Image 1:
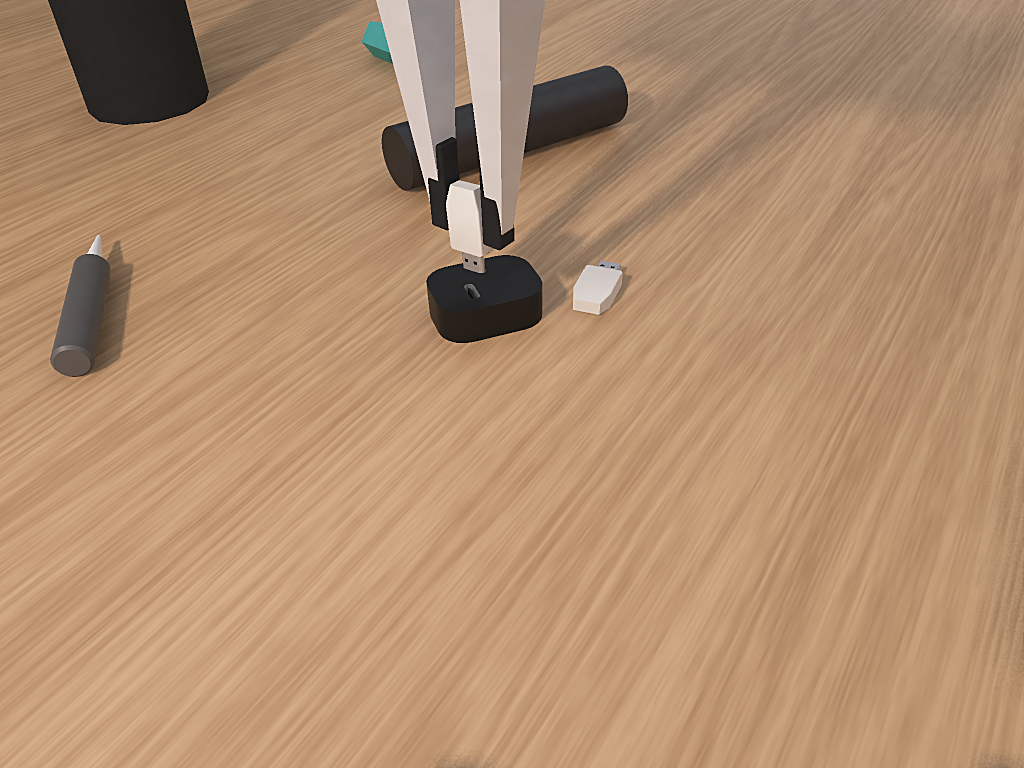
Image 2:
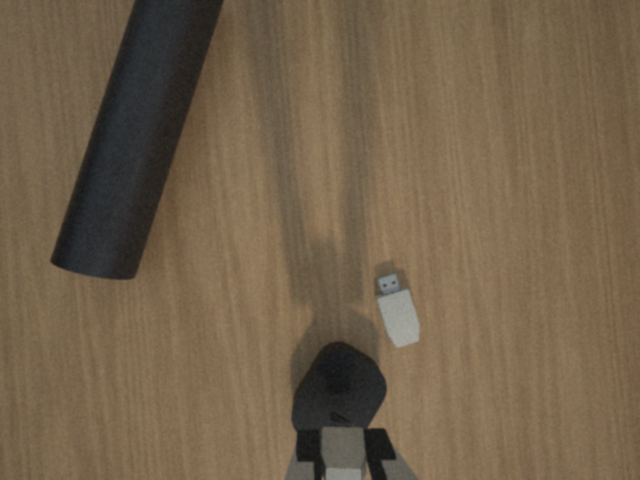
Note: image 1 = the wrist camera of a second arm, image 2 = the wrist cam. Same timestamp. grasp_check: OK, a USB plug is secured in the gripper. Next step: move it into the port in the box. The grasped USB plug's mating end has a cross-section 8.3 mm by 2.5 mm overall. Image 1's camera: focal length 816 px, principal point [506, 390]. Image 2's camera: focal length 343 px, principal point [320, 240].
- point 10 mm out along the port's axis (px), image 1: [470, 264]
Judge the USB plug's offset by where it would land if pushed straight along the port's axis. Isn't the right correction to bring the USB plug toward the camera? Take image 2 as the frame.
No
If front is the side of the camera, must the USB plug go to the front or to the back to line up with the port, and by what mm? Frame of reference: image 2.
To the back, 1.8 mm.
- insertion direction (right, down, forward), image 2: [-0.03, 0.01, 1.00]
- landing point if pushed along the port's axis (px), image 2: [340, 415]
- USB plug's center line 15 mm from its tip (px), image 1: [469, 225]
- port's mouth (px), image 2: [340, 420]
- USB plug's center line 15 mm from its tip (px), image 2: [342, 449]
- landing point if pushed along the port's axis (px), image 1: [475, 288]
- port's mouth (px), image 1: [472, 291]
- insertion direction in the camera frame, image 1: [0.03, 0.76, 0.65]
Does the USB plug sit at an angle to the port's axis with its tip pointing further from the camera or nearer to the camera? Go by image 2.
further
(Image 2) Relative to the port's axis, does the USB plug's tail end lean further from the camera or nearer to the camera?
nearer
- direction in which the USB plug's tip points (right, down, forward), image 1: [0.07, 0.81, 0.58]
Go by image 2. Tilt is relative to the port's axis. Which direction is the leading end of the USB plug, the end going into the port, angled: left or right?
right
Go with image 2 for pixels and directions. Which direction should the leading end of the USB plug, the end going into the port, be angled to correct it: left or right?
left
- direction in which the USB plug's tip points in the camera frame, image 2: [0.05, 0.05, 1.00]
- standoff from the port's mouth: 7.1 mm
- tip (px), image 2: [342, 425]
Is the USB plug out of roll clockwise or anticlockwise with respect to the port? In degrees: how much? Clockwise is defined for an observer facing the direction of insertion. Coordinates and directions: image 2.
32° anticlockwise
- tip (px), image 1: [474, 269]
